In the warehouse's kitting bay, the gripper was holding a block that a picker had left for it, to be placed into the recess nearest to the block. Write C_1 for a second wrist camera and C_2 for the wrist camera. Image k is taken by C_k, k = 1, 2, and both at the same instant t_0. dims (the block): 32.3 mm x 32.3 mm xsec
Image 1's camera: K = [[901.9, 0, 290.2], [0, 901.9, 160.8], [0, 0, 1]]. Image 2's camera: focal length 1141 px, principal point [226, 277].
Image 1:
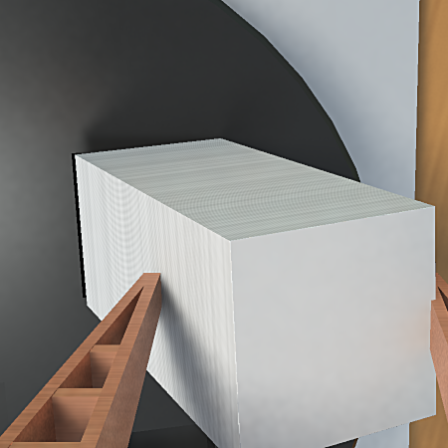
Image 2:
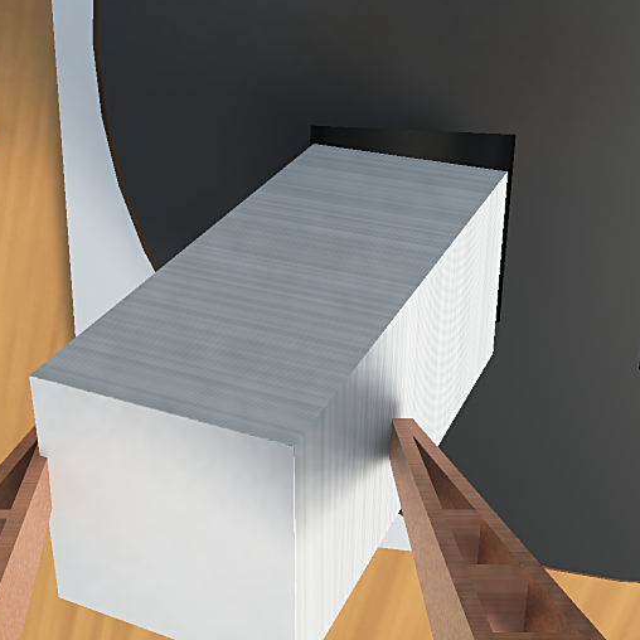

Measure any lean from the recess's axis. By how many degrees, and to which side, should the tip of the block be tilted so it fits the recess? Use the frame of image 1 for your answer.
16° to the right

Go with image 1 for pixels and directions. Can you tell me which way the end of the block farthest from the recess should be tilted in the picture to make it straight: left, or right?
Left

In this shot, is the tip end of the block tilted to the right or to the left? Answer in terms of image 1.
It's tilted to the left.

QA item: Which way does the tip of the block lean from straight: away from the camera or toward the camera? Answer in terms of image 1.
The tip leans 2° away from the camera.

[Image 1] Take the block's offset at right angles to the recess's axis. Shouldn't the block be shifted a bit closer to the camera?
No

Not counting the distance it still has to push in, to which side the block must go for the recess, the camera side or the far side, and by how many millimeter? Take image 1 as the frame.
To the far side, 2.0 mm.
